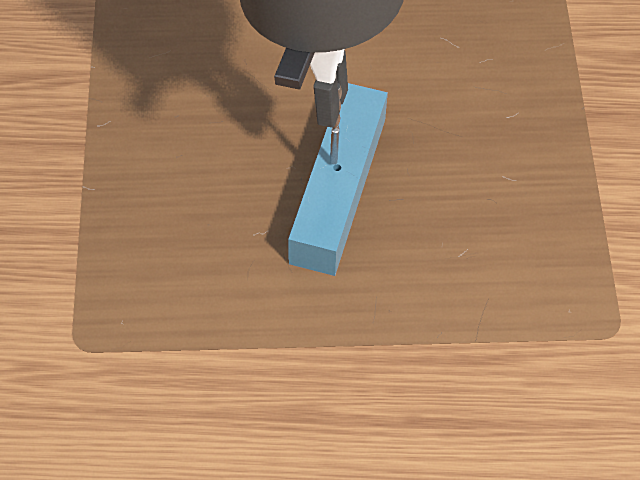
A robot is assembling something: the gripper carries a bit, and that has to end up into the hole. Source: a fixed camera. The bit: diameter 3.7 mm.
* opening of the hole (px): (337, 167)
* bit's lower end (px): (333, 161)
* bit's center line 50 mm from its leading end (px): (337, 95)
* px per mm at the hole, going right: 2.1
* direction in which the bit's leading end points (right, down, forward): [-0.03, 0.53, 0.85]
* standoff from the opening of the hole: 2.8 mm
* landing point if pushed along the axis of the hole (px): (333, 165)
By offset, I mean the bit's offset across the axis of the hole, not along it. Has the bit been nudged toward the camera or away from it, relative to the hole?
Away from it
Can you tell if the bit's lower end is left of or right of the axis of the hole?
left
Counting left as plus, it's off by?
1.8 mm
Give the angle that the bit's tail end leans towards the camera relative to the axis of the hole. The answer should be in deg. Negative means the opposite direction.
-2
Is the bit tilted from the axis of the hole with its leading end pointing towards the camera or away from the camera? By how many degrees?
towards, 2 degrees
